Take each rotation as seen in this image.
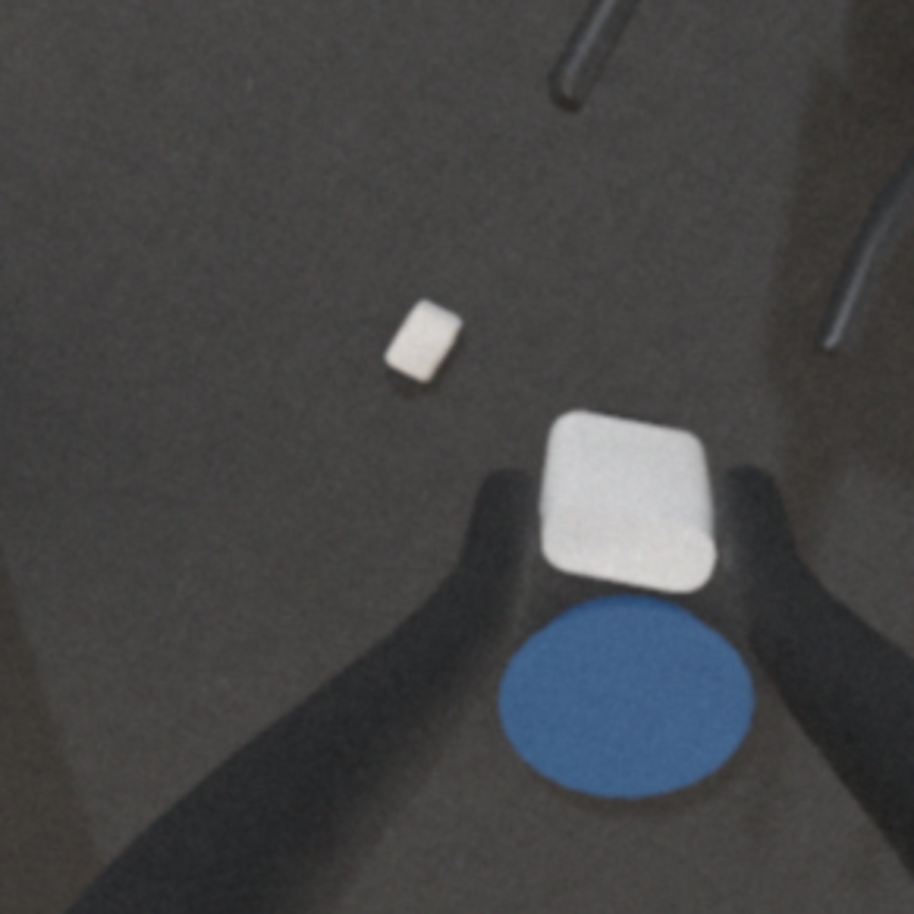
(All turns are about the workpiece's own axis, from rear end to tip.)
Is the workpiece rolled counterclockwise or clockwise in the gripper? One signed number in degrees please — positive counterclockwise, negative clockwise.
-13
